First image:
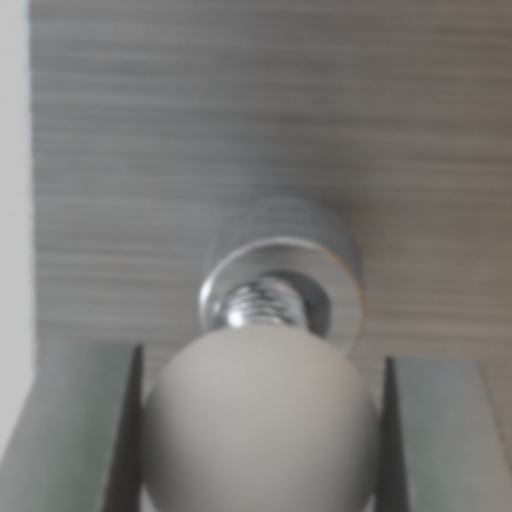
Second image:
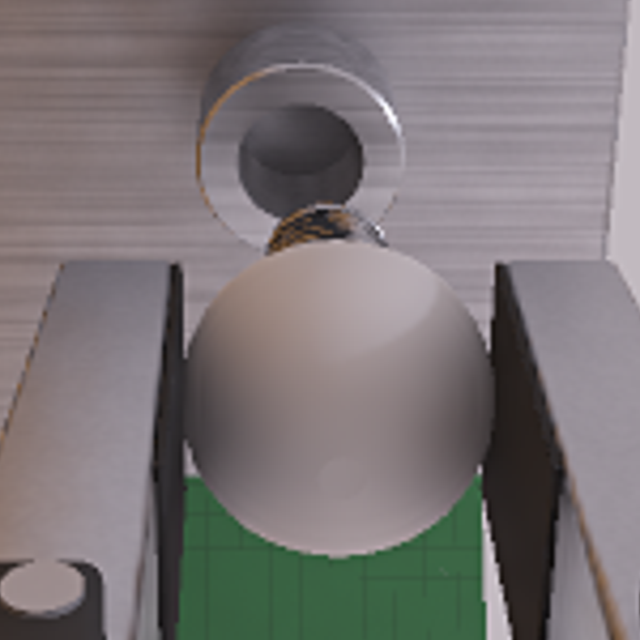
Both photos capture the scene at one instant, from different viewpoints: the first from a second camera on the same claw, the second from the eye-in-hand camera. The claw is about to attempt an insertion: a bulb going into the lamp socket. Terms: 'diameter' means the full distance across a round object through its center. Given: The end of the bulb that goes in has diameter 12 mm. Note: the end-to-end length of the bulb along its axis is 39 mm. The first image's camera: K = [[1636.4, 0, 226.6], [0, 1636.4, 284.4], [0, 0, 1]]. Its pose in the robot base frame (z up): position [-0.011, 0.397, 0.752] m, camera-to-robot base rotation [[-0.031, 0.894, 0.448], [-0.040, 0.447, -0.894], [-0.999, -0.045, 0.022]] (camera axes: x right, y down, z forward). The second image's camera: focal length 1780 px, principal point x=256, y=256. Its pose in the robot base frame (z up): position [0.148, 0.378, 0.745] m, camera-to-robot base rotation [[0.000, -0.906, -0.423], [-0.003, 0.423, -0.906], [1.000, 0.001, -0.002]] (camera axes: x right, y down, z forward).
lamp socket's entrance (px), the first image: x=282, y=314
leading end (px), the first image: x=263, y=319
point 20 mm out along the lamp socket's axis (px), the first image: x=281, y=396
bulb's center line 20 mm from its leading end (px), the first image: x=260, y=410
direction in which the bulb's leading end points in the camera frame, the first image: [0.04, -0.46, 0.89]
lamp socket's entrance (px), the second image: x=300, y=163
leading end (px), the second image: x=327, y=258
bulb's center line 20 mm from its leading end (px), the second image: x=334, y=357
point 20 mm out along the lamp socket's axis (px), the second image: x=305, y=249
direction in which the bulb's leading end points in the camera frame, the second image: [0.01, -0.41, 0.91]
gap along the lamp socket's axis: 0.0110 m
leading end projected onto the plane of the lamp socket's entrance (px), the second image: x=323, y=211
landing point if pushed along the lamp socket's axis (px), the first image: x=265, y=277
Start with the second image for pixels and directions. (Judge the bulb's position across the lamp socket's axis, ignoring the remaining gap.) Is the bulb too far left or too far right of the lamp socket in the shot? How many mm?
Right, 1.9 mm
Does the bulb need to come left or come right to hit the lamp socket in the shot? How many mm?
Left, 1.9 mm
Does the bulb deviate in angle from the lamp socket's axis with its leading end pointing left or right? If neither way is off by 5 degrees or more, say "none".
none
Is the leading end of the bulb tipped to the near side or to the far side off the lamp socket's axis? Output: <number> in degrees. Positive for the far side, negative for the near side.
0.9
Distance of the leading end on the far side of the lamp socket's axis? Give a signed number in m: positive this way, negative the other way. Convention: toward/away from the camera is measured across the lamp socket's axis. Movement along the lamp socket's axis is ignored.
0.0052
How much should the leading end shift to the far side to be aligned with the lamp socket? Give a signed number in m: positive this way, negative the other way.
-0.0052
